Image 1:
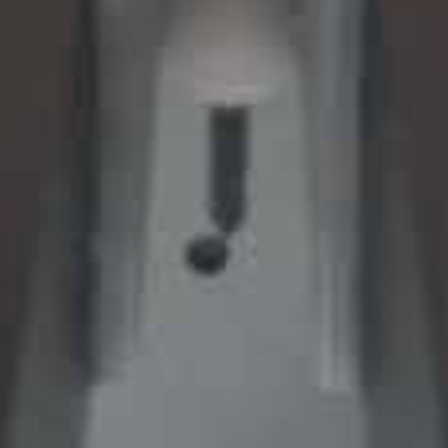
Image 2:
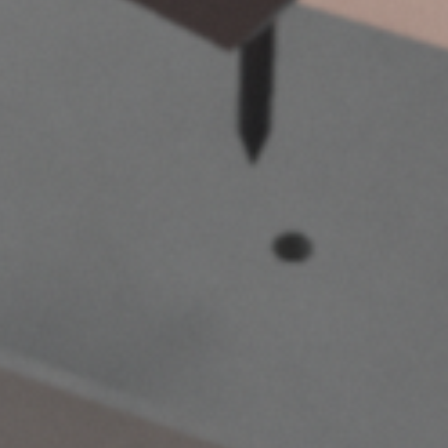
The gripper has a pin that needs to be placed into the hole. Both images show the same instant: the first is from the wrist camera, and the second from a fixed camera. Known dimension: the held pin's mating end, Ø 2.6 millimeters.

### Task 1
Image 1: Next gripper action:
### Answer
Tilt the pin's top 6 degrees left, pivoting on its leading end. Shift the pin 2 mm left and 4 mm farther from the camera. Then push it straight in.
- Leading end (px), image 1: [227, 236]
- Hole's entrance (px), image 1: [207, 252]
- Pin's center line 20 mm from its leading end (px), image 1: [229, 108]
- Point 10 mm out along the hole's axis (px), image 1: [193, 204]
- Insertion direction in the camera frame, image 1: [0.10, 0.53, 0.84]
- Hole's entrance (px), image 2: [293, 246]
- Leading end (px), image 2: [252, 163]
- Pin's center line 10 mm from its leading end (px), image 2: [256, 70]
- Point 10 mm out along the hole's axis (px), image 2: [291, 153]
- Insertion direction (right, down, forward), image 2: [0.01, 0.59, 0.80]
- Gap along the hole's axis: 12 mm
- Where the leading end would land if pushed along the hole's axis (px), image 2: [256, 272]
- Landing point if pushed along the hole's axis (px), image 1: [242, 291]
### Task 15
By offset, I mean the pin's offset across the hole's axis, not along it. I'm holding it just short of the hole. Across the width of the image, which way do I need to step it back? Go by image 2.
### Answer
To the right.
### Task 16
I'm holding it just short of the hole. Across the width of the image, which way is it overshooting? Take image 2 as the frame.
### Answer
To the left.
